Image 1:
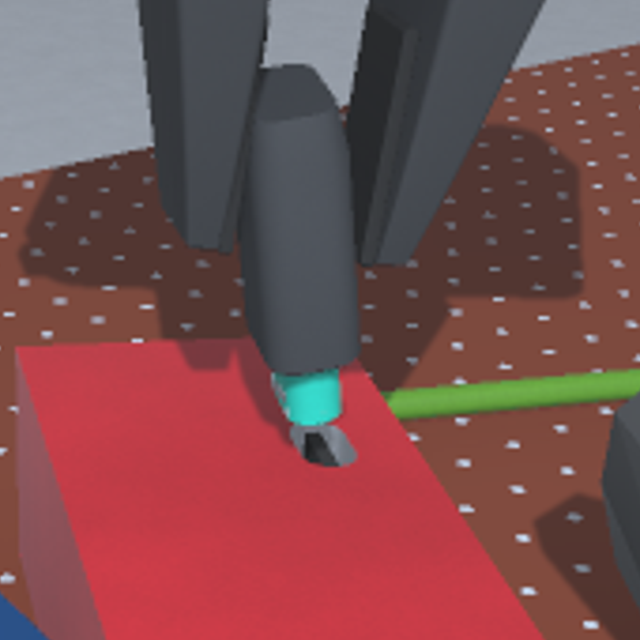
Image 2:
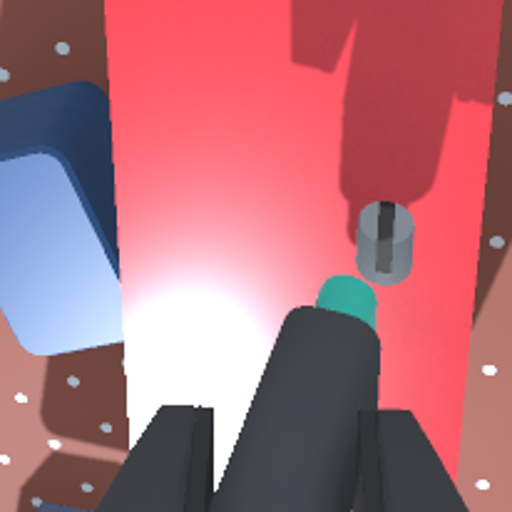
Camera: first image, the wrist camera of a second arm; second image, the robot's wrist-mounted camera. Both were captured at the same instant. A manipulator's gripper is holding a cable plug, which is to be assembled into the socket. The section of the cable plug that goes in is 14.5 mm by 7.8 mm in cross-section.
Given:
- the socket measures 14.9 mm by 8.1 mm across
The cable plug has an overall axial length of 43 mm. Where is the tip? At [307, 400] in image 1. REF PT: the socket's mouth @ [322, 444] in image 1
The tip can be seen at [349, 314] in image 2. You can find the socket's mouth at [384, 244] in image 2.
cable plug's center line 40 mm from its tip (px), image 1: [284, 116]
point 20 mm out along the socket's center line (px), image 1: [334, 310]
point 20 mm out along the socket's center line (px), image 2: [377, 347]
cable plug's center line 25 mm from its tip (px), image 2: [297, 470]
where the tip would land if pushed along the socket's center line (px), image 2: [354, 269]
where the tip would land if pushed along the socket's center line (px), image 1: [302, 460]

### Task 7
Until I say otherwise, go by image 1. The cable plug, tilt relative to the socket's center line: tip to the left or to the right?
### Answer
right

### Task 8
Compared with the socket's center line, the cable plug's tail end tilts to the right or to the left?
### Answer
left

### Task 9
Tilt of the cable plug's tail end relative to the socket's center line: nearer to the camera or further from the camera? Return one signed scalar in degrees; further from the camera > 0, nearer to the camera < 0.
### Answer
-6

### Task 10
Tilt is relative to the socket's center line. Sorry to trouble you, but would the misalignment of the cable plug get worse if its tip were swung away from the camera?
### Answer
Yes

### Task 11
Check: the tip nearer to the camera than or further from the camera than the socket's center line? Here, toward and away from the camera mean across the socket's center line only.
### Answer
nearer

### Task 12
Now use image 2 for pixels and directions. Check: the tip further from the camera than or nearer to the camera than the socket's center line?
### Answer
further

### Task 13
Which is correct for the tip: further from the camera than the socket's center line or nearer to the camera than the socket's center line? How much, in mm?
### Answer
further, 5.2 mm

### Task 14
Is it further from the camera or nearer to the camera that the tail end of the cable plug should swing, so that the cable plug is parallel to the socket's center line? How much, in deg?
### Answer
nearer, 4°

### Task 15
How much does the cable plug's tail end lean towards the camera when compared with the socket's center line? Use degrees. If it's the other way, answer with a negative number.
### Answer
-4
